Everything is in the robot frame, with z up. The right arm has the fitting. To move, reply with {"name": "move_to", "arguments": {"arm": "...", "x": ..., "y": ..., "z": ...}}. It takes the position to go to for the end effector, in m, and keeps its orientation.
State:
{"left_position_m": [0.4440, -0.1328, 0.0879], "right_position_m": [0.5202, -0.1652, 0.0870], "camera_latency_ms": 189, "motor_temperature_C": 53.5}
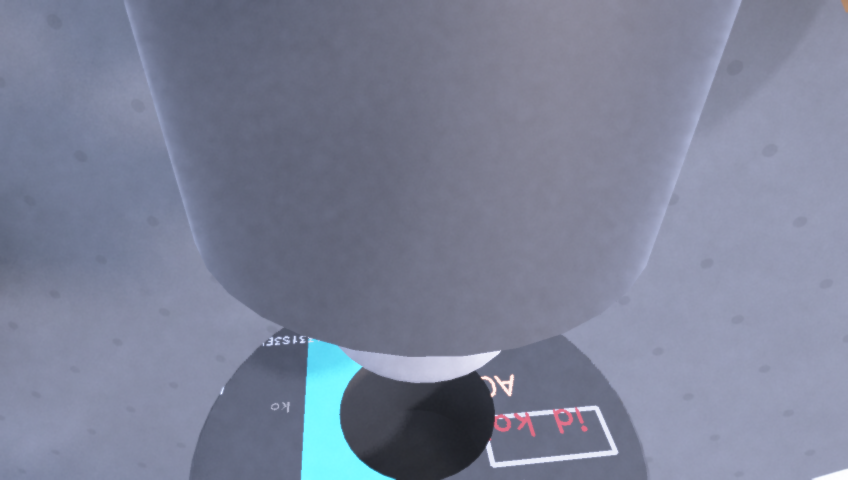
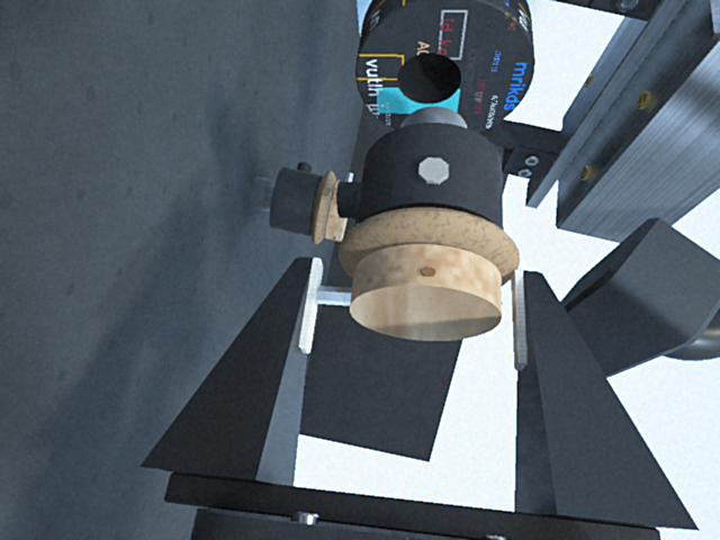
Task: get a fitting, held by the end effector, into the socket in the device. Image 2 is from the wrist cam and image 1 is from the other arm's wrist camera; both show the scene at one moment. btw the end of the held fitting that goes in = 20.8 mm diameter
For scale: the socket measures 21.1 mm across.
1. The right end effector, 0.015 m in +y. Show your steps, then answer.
Now at [0.5202, -0.1652, 0.0870]
Move by [0.0000, 0.0150, 0.0000]
x: 0.5202 + 0.0000 = 0.5202
y: -0.1652 + 0.0150 = -0.1502
z: 0.0870 + 0.0000 = 0.0870
Final answer: {"name": "move_to", "arguments": {"arm": "right", "x": 0.5202, "y": -0.1502, "z": 0.0870}}
